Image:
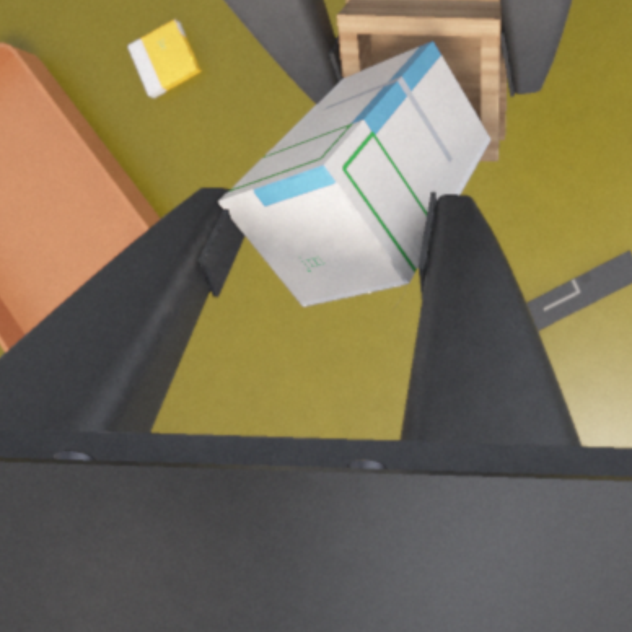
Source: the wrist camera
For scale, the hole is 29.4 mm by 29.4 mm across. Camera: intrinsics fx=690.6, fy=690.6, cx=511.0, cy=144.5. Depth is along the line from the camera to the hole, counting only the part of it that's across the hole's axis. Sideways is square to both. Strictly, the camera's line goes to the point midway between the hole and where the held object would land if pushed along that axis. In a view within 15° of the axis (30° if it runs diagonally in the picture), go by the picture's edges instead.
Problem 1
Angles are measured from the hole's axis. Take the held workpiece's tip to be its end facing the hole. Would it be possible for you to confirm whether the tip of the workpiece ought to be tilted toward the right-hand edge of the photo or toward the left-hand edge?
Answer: It ought to be tilted toward the left-hand edge.

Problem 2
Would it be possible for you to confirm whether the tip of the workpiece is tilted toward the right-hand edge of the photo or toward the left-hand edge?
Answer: It is tilted toward the right-hand edge.

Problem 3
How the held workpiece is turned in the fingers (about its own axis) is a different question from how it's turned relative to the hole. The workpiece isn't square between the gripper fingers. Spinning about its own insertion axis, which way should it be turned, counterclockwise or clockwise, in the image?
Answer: clockwise

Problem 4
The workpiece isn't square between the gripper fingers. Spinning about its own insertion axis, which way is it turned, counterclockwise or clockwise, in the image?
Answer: counterclockwise

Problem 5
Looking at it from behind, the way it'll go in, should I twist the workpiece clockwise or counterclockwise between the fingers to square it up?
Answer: clockwise

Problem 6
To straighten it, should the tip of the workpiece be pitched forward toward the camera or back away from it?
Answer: The tip should be pitched back away from the camera.

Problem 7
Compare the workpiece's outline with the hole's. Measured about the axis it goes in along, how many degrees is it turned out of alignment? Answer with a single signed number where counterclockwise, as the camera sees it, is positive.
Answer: +29 degrees
